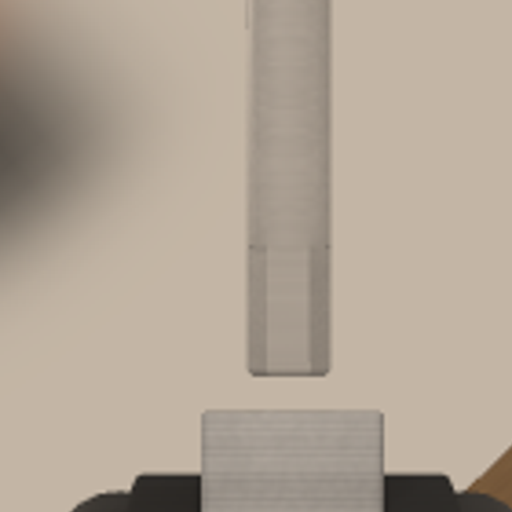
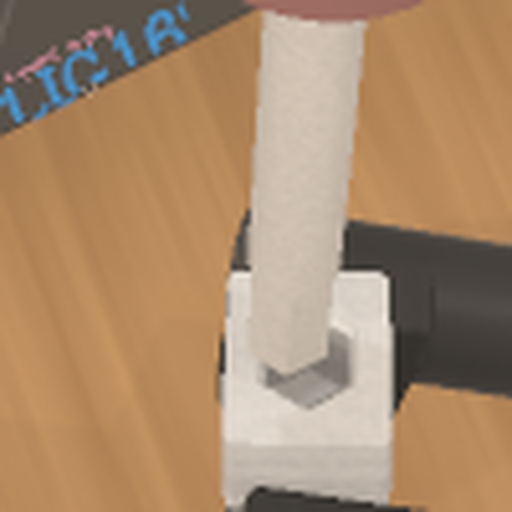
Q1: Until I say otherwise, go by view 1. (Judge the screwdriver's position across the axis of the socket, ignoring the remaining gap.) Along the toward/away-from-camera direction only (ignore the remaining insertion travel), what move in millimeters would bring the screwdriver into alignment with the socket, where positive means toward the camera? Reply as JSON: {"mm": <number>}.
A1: {"mm": 1}

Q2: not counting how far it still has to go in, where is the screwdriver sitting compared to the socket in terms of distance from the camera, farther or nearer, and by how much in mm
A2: farther, 1 mm

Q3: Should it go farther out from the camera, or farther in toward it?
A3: Farther in toward the camera, 1 mm.

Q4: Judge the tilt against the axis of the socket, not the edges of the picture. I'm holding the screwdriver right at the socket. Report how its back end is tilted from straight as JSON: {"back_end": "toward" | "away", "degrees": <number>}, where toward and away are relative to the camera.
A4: {"back_end": "toward", "degrees": 3}

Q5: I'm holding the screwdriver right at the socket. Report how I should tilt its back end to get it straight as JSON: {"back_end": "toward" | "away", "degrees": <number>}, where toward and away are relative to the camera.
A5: {"back_end": "away", "degrees": 3}

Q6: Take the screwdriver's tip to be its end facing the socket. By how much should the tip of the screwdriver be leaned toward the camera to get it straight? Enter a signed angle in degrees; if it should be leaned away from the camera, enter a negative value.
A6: 3°
